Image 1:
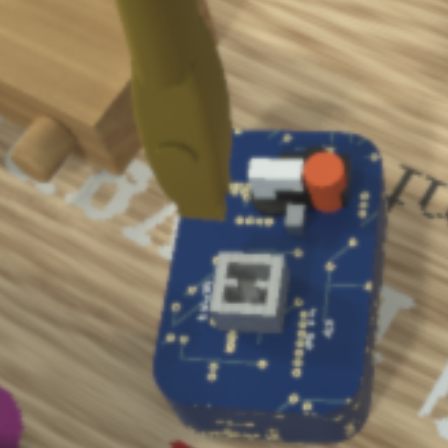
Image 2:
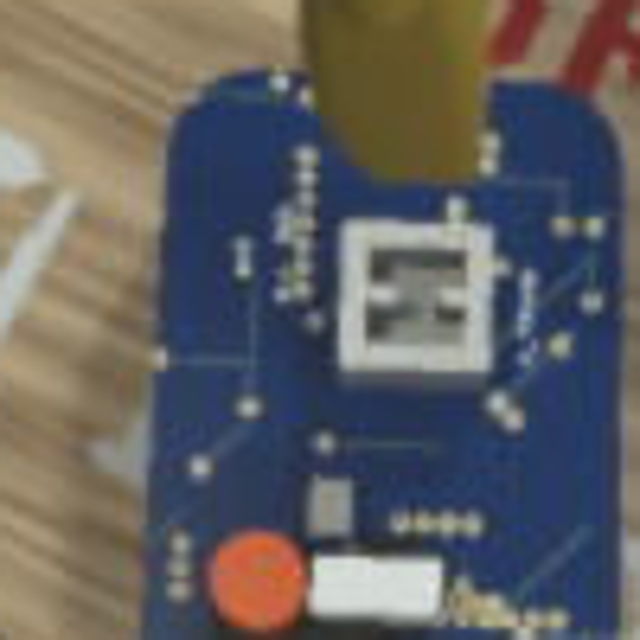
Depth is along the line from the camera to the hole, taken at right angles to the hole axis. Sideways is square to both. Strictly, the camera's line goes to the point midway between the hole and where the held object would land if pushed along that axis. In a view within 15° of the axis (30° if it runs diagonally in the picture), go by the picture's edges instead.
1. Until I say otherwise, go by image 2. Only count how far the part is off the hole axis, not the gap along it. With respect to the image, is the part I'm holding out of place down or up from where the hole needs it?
up
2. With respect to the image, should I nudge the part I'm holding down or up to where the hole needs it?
down
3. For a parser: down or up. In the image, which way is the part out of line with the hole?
up
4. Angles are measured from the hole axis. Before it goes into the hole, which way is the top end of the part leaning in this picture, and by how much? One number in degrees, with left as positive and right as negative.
5°
